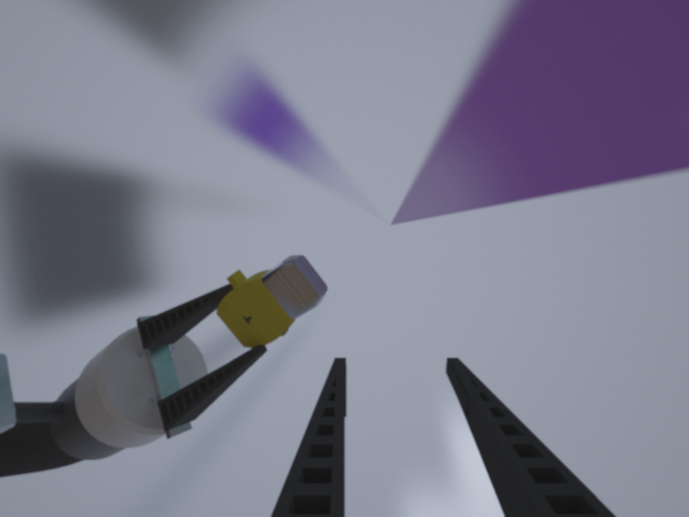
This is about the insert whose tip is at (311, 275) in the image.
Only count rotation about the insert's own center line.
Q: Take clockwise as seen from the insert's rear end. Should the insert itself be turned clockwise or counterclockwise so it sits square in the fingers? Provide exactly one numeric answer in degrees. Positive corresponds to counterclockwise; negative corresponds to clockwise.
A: +26.6
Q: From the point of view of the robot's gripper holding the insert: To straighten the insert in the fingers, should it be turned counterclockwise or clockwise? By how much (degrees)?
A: 26.6° counterclockwise
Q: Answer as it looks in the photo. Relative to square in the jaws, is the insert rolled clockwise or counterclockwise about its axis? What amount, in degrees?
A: 26.6° counterclockwise
